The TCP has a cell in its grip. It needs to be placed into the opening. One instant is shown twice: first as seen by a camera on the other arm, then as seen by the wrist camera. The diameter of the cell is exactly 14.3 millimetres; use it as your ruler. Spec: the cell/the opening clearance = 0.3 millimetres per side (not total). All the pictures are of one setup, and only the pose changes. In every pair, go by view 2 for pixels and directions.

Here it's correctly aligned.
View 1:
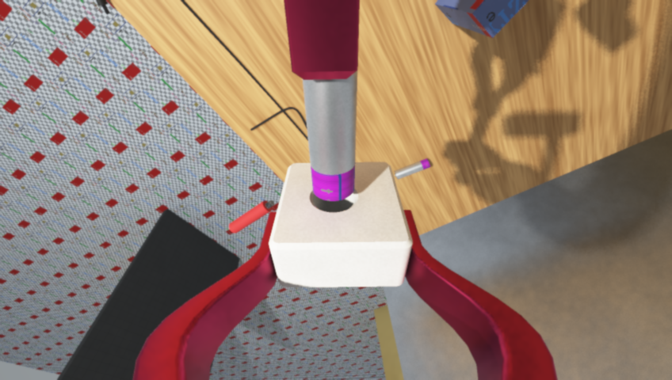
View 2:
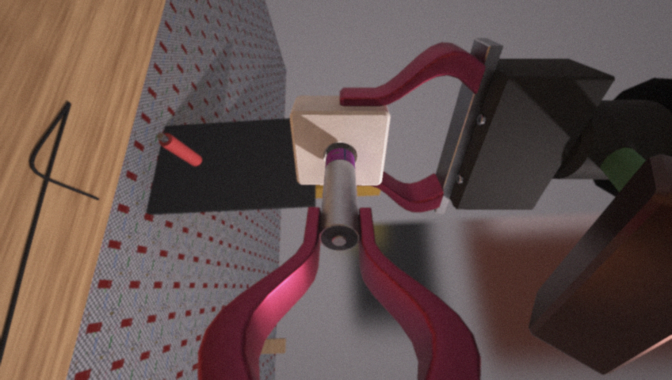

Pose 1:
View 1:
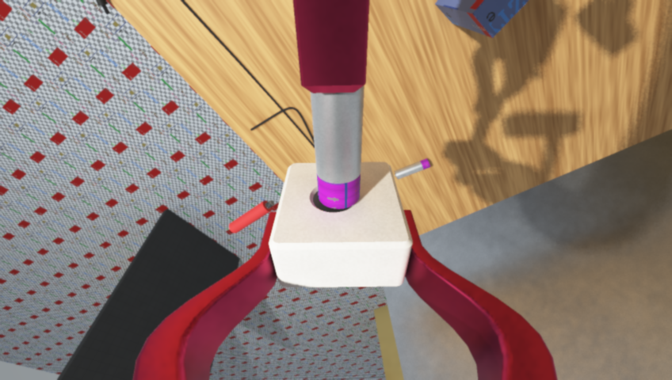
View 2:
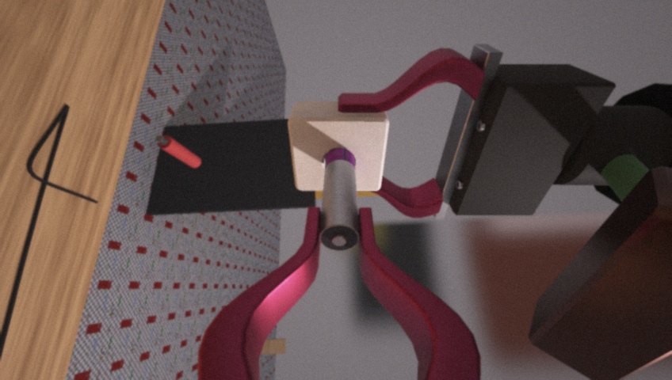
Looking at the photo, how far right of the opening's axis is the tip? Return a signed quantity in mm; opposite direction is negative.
+0.7
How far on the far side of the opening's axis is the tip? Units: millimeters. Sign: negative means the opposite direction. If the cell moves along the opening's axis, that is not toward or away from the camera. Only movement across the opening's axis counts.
-1.8
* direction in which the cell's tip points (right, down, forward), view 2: [0.02, -0.63, 0.77]

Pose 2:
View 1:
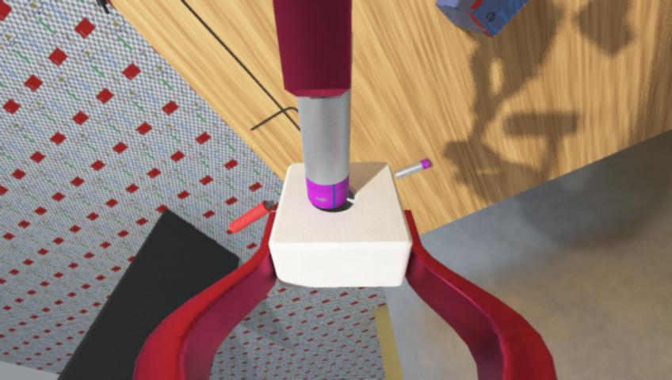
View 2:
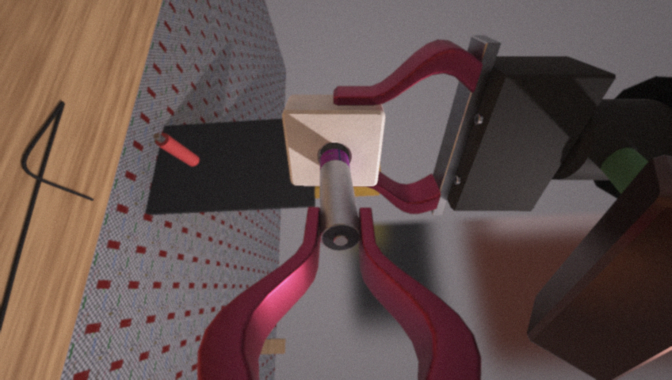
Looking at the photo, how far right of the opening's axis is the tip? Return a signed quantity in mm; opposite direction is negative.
0.0
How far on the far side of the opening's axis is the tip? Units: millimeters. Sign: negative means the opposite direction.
+2.0
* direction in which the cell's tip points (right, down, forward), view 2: [-0.05, -0.62, 0.78]

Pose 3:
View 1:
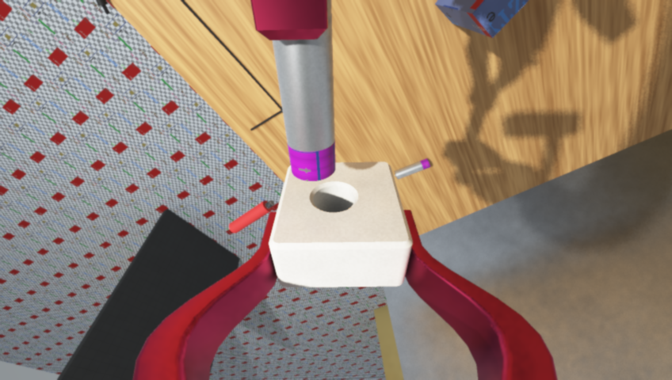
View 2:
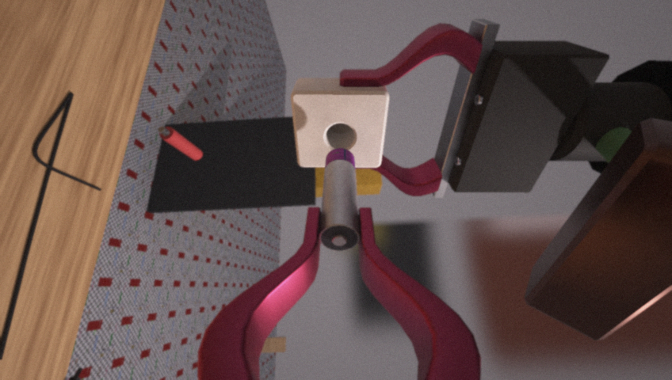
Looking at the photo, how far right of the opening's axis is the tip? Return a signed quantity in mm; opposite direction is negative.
+0.1
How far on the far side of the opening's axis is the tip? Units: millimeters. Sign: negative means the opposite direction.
+6.3
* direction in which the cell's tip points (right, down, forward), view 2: [0.02, -0.63, 0.77]

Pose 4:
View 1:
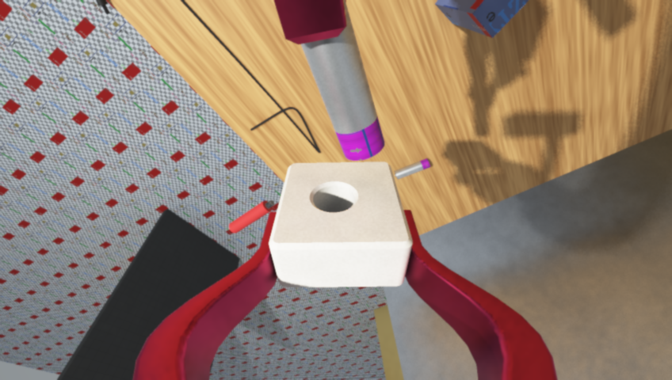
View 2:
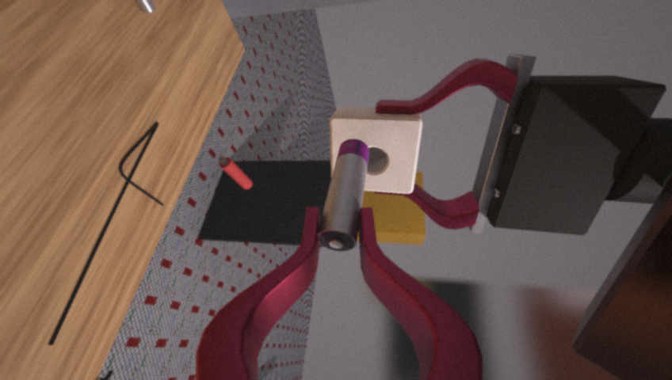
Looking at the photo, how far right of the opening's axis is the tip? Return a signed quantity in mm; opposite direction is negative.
-10.5
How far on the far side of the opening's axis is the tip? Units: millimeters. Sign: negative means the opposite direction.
-8.7
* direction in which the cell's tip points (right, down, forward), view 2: [0.17, -0.74, 0.65]

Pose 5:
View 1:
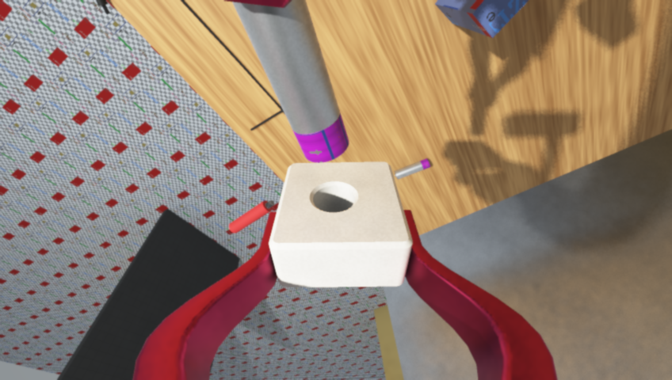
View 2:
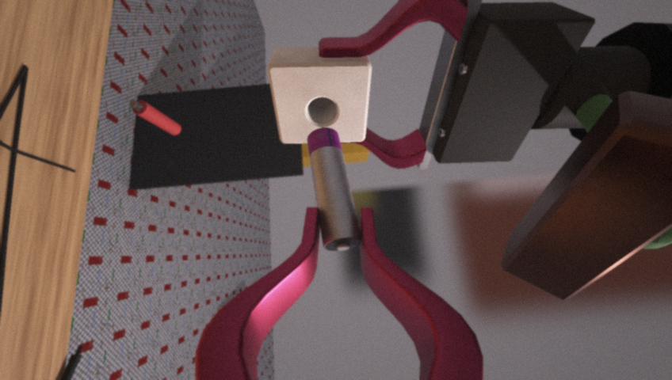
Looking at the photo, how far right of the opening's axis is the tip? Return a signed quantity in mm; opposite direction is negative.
+0.1
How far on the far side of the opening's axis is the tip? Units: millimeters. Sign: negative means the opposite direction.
+1.7
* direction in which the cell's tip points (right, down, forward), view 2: [-0.17, -0.86, 0.47]
